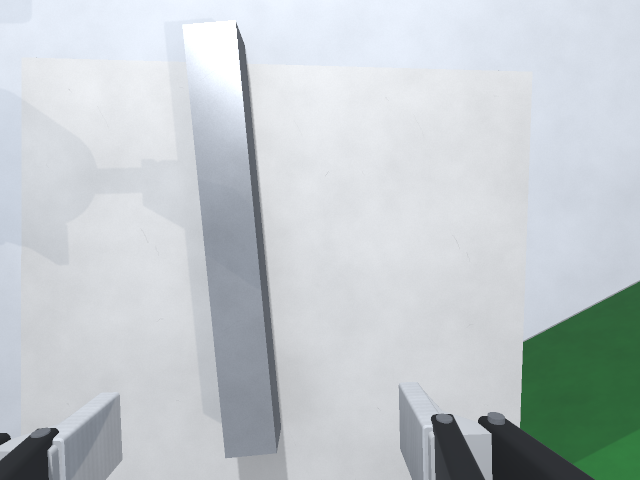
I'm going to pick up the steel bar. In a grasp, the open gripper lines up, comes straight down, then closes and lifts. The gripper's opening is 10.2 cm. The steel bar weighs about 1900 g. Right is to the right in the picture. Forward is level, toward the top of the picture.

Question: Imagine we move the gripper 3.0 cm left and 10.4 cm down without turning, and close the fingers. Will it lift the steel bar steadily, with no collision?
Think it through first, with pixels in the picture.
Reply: Open fingertips: (159, 341) and (316, 336)
Their height above the table: 1.5 cm
Way in: clear.
The fingers overlap it by 1.4 cm from their tips.
Width at the pads: 3.2 cm
Once gripped, the pads press on it head-on.
Weight: about 1900 g
Center of mass: (235, 241), 6.4 cm horizontally from the middle of where it's gripped
That's more twist than the pads can resist.
Answer: No.
